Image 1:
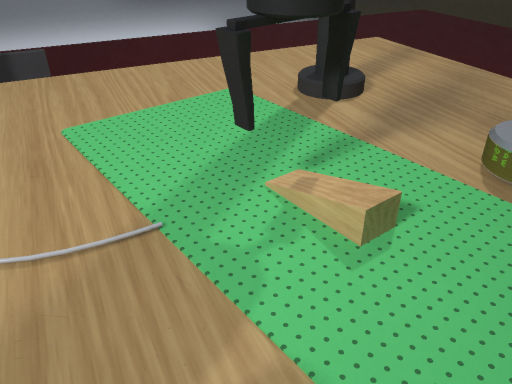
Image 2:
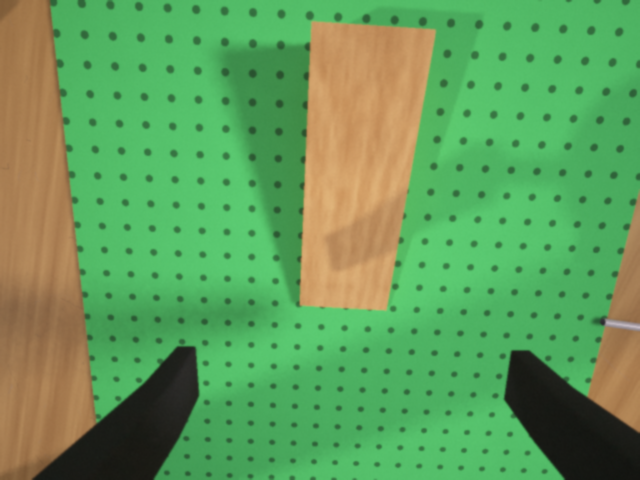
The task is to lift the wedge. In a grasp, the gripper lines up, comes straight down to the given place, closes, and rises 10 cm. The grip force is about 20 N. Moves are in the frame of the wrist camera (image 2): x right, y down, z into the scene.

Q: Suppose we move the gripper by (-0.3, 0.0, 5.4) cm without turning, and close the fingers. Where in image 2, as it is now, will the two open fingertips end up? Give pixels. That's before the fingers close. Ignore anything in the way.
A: (230, 329) and (441, 332)

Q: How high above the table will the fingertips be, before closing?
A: 1.2 cm

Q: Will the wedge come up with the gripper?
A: No
